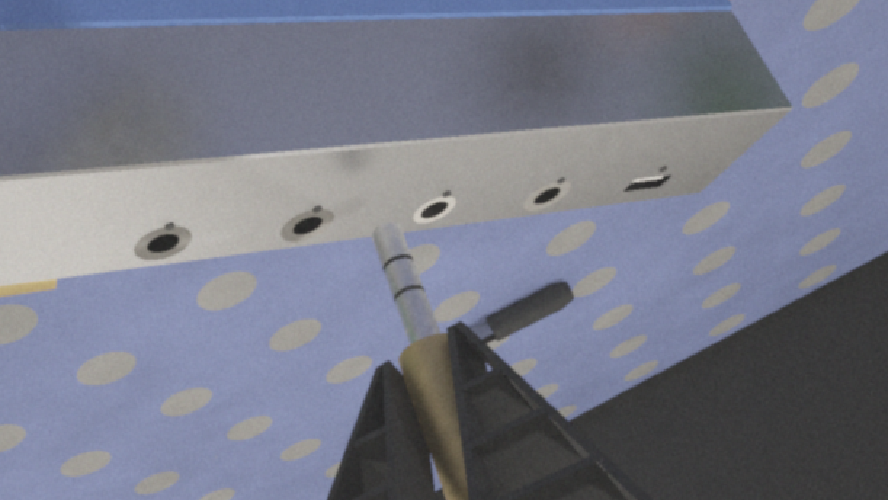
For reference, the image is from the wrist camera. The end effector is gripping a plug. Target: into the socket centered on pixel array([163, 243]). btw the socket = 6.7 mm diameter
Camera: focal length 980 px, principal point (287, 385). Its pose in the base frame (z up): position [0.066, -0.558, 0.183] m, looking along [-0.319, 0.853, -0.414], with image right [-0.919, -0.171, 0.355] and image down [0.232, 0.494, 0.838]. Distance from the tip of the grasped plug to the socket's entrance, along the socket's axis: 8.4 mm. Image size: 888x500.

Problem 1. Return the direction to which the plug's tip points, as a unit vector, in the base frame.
[-0.12, 0.01, -0.99]

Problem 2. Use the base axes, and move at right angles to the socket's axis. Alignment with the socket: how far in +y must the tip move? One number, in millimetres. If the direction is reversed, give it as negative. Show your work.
Move right ≈ -42.6 mm, along [-0.93, -0.38, 0.05]
Move away from the camera ≈ -13.3 mm, along [-0.38, 0.92, -0.08]
y: -42.6 × -0.38 + -13.3 × 0.92 = 4.0 mm
Answer: 4.0

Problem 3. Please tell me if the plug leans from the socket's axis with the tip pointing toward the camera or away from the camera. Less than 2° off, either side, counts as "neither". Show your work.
If it were straight, the plug would be seen about 64° from end-on
It's seen about 56° from end-on
Its back end leans 64 - 56 = 8° toward the camera, so its tip points away from the camera
Answer: away

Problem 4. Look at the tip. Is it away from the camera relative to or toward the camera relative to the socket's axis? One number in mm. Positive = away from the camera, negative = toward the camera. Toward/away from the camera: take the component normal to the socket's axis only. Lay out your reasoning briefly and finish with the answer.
Tip at (384, 229), socket at (163, 243)
Gap along the axis ≈ 8.4 mm
Pushed straight in, it lands at (370, 195)
Its miss has a component of 32.1 px away from the camera
Scale that way ≈ 2.41 px/mm
Offset = 32.1 / 2.41 = 13.3 mm
Answer: 13.3

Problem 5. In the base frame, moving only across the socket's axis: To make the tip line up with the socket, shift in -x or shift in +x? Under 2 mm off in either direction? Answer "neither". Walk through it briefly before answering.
Move right ≈ -42.6 mm, along [-0.93, -0.38, 0.05]
Move away from the camera ≈ -13.3 mm, along [-0.38, 0.92, -0.08]
x: -42.6 × -0.93 + -13.3 × -0.38 = 44.7 mm
Answer: +x

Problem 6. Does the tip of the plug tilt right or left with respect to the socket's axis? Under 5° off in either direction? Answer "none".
none

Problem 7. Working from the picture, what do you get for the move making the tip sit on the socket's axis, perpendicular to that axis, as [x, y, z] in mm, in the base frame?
[44.5, 3.7, -0.8]

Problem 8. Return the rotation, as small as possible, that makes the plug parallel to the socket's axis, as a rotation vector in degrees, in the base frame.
[-6, -6, 1]

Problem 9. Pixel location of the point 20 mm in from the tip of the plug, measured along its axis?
(414, 308)

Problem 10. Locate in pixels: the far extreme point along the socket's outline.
(167, 250)

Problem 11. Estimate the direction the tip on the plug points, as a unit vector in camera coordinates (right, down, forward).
[-0.24, -0.85, 0.46]

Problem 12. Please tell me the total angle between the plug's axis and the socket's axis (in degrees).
9°
